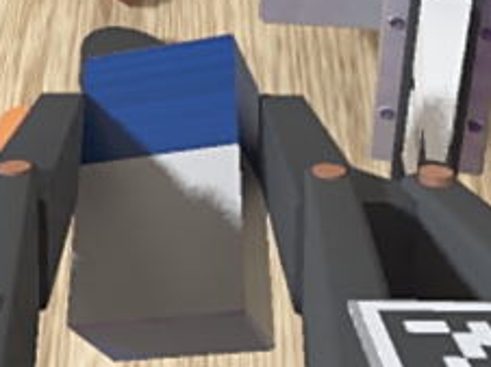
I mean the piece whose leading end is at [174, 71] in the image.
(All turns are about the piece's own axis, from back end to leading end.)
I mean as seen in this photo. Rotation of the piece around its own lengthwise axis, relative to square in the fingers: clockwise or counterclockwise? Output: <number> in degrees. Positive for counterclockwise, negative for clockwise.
17.9
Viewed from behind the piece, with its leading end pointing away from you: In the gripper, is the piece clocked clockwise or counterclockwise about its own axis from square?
counterclockwise
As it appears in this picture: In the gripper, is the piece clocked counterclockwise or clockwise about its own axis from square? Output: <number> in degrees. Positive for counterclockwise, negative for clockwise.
17.9
